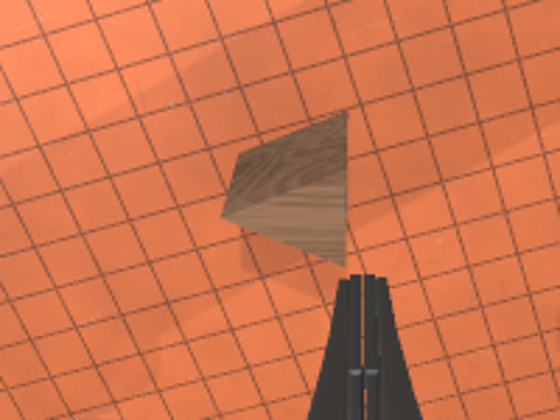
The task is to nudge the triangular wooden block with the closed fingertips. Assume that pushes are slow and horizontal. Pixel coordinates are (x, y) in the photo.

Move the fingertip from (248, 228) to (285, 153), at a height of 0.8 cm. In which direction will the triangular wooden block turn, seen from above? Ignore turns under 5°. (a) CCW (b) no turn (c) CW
c
